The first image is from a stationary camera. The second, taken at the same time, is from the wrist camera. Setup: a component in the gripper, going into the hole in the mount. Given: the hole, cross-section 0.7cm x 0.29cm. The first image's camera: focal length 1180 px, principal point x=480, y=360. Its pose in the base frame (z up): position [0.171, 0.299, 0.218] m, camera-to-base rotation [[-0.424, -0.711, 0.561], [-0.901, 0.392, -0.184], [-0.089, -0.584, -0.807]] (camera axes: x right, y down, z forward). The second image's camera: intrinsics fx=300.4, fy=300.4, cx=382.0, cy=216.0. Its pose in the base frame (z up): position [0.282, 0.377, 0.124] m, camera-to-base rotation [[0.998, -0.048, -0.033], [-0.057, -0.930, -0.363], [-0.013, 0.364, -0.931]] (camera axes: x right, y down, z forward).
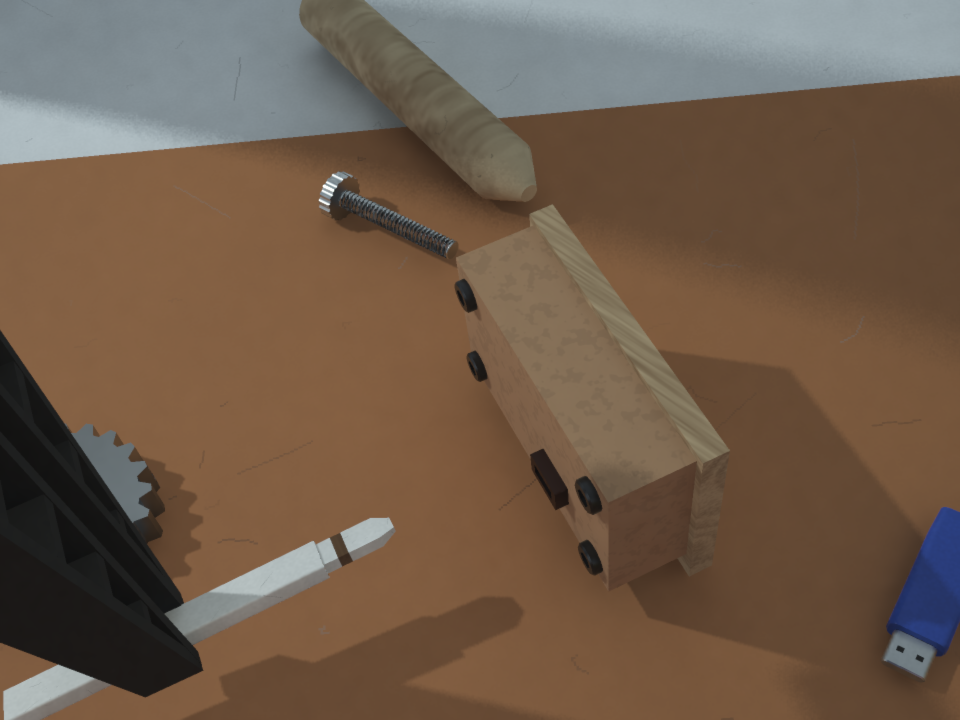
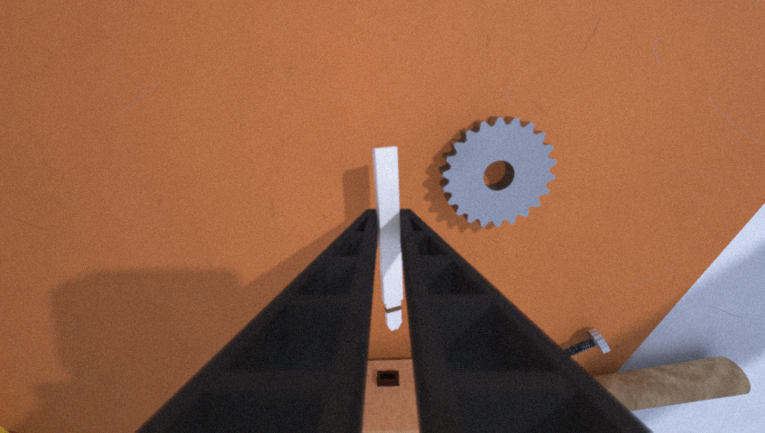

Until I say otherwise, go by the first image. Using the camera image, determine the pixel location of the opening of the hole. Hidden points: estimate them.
x=542, y=482
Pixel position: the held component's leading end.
x=392, y=524
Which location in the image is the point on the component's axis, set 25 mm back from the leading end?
x=270, y=583
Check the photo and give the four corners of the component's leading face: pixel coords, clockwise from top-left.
x=389, y=517, x=393, y=527, x=395, y=531, x=391, y=521
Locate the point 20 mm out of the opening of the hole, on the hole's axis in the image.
x=449, y=525
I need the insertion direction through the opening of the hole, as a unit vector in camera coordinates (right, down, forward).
[0.90, -0.39, 0.18]
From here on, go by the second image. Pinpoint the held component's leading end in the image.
x=394, y=329
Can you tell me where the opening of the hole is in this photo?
x=387, y=376
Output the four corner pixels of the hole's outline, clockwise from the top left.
x=380, y=373, x=395, y=373, x=395, y=378, x=380, y=379
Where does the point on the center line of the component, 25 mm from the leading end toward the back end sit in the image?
x=391, y=277
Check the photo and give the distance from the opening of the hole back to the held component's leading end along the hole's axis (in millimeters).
29.7
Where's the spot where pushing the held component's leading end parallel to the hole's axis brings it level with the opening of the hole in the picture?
x=396, y=379
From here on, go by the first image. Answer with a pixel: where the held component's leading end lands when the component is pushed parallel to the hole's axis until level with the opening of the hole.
x=532, y=460
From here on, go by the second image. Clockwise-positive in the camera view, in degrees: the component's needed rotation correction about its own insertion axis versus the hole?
21°
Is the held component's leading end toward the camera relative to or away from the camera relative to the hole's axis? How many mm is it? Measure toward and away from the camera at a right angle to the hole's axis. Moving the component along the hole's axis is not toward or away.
2.2 mm toward
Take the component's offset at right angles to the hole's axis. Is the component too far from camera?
No
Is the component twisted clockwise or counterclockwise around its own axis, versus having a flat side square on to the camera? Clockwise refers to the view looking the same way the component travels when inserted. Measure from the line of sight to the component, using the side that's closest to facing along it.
Counterclockwise
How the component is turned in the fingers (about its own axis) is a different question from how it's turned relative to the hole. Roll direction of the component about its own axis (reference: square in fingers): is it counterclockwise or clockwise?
Counterclockwise
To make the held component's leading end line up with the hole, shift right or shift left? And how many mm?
4.1 mm left
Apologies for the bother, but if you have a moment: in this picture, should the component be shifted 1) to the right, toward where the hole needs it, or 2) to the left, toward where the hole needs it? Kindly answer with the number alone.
2
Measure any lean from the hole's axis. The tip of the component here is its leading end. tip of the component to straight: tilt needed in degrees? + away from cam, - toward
+3°
